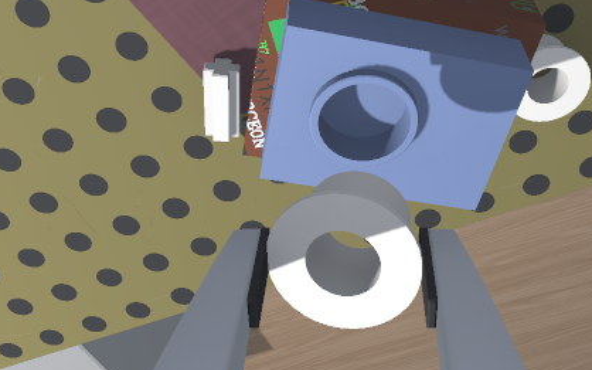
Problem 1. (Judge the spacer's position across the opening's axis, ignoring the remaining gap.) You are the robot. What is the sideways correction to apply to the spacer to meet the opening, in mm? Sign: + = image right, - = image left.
+4 mm
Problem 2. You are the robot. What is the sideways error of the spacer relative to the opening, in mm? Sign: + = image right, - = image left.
-4 mm
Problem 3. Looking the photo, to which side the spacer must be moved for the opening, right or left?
Right
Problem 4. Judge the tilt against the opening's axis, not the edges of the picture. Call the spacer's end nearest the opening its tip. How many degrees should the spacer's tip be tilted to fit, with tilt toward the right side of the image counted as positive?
-10.8°
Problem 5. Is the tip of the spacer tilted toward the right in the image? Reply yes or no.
yes
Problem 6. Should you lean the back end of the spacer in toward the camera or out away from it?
away
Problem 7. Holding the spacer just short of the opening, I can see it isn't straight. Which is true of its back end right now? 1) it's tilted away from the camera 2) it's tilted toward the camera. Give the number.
2
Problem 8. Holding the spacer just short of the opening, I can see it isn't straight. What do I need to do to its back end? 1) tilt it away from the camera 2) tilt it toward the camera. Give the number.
1
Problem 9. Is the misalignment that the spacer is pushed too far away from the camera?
Yes
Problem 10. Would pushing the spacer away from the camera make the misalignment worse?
Yes
